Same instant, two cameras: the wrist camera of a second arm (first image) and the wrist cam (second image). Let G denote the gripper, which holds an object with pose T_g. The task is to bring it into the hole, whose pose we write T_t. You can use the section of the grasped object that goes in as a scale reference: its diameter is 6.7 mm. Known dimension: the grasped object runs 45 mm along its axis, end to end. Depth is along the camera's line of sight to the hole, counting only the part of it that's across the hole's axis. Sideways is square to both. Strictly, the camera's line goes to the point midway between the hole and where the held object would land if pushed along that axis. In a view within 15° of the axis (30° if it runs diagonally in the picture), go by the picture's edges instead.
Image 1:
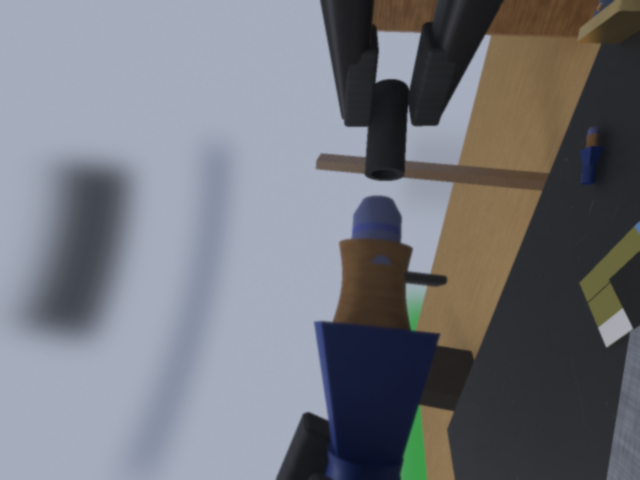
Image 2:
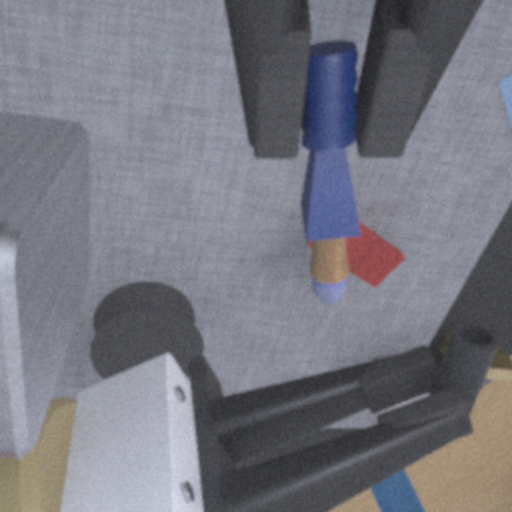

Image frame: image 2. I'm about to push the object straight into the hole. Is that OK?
No. Tilt the object's back end 6° to the right and 3° away from the viewer, pivoting on its tip. Shift the object 30.8 mm to the right and 22.7 mm away from the viewer. Then push it straight in.
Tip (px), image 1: [378, 201]
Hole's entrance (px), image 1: [384, 174]
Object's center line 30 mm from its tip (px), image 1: [365, 437]
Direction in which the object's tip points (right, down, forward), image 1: [0.10, -0.96, 0.27]
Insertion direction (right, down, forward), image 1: [0.09, -0.98, 0.15]
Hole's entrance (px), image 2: [475, 335]
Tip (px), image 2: [329, 296]
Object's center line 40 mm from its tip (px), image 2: [328, 85]
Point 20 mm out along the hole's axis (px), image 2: [502, 260]
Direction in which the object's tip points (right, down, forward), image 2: [0.15, 0.75, 0.64]
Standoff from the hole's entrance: 17.9 mm
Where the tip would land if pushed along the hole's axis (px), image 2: [320, 363]
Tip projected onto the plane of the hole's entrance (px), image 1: [385, 87]
